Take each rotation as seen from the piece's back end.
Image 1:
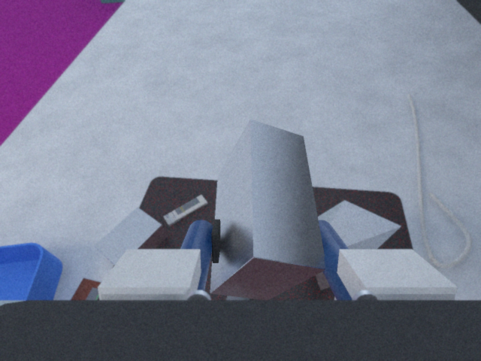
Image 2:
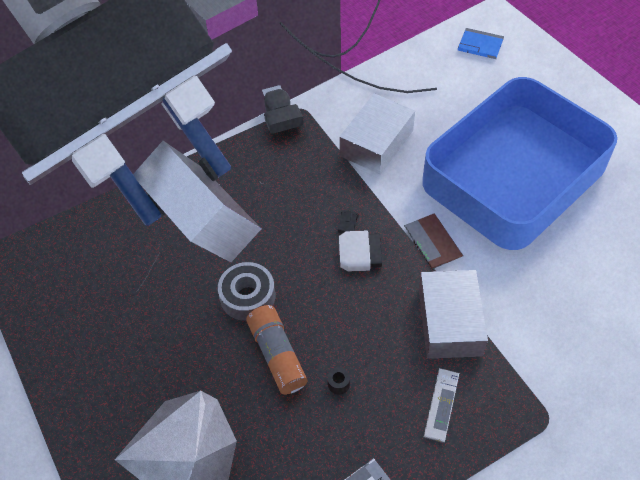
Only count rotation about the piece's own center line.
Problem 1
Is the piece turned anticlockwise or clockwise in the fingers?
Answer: Clockwise
